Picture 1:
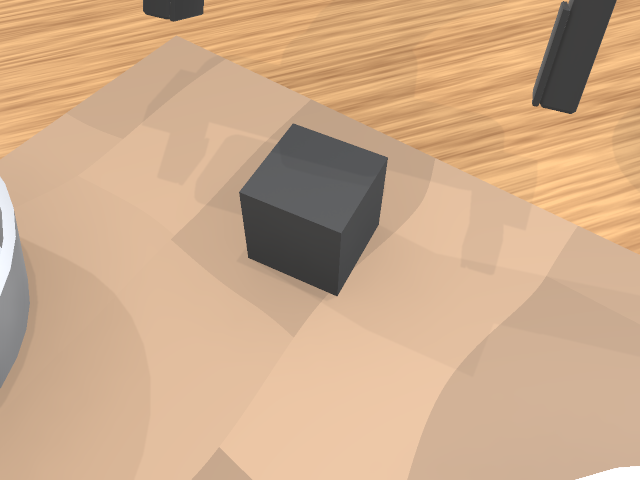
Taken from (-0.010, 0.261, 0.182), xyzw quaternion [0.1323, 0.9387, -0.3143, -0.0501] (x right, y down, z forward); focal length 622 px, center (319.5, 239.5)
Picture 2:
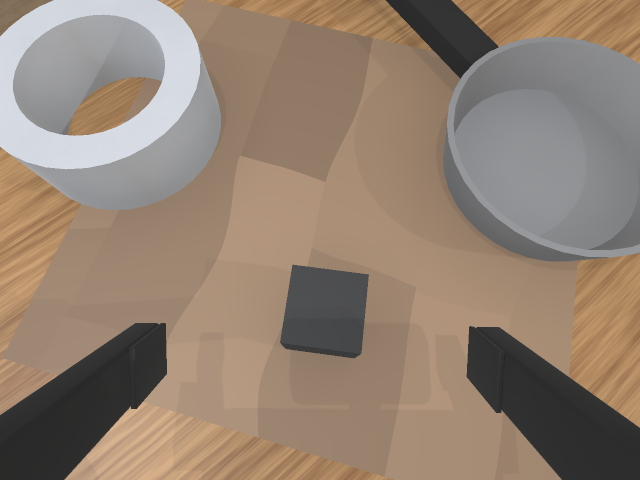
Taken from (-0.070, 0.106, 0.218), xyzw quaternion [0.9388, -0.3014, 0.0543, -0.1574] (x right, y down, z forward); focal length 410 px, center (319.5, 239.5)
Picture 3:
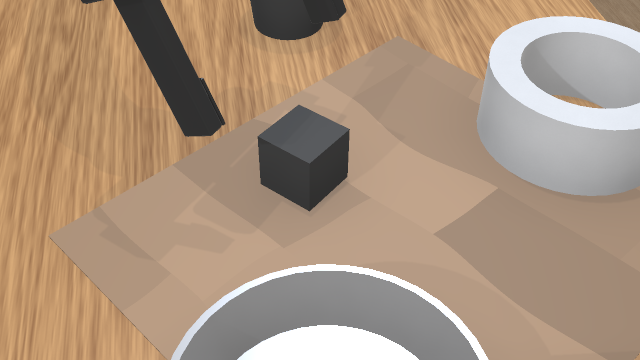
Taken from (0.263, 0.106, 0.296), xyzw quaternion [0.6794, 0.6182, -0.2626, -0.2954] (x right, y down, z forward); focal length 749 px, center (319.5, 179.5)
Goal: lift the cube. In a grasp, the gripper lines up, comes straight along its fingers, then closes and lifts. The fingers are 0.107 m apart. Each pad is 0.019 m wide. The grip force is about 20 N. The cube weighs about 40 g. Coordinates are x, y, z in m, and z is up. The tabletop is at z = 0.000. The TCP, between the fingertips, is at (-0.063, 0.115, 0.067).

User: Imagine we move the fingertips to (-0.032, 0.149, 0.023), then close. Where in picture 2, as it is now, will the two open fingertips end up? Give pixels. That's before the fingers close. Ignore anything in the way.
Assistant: (220, 259) and (436, 261)

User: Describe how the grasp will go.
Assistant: It's held firmly, and lifts cleanly.

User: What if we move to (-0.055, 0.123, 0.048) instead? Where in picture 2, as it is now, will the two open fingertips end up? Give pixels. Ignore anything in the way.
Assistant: (191, 324) and (452, 327)

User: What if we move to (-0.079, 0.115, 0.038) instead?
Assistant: (157, 376) and (414, 379)

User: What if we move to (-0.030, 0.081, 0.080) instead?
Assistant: (297, 372) and (630, 375)
